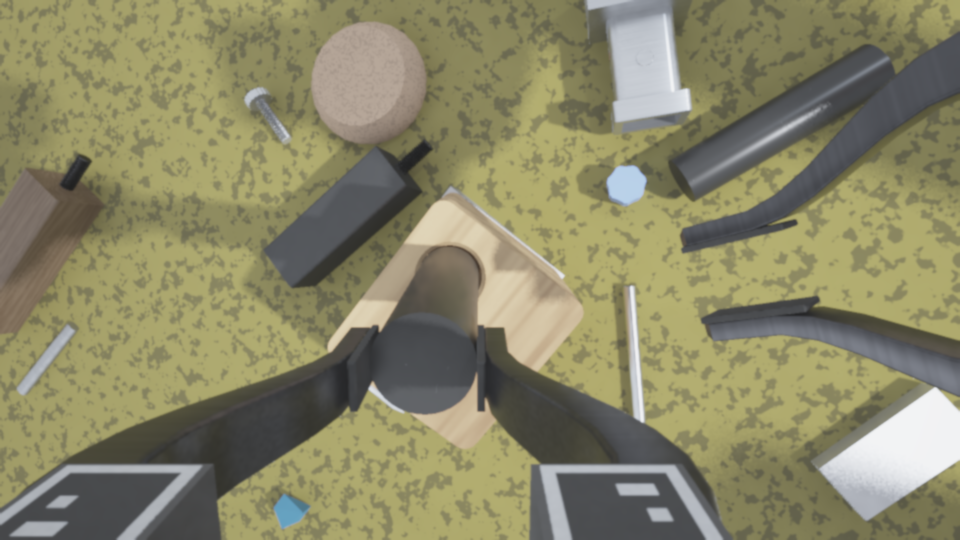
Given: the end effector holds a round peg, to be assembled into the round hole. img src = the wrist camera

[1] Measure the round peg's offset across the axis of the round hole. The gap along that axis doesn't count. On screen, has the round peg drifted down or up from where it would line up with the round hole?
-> Up
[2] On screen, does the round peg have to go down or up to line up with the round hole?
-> Down
